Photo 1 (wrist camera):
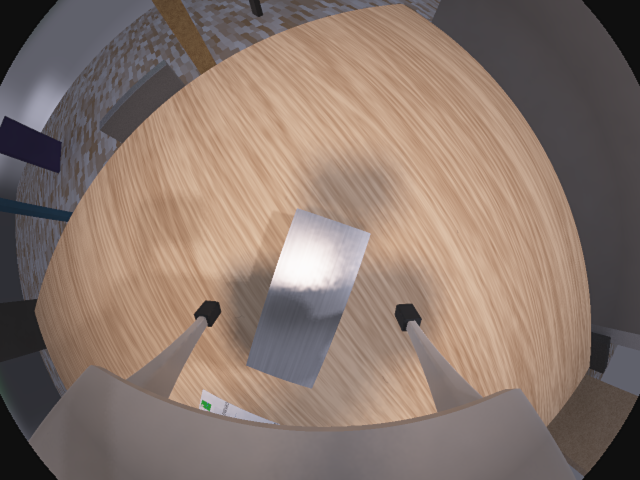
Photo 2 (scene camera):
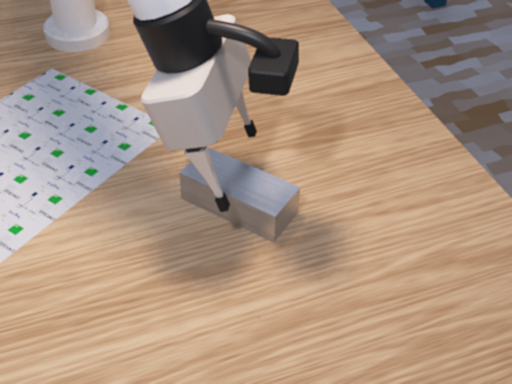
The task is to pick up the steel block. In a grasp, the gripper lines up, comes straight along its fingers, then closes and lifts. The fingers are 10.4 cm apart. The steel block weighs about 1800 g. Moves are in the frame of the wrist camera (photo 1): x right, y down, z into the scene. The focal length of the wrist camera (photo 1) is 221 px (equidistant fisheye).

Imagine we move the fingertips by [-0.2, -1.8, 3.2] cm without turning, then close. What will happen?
It swings in the fingers, since they grip too far from its center of mass.
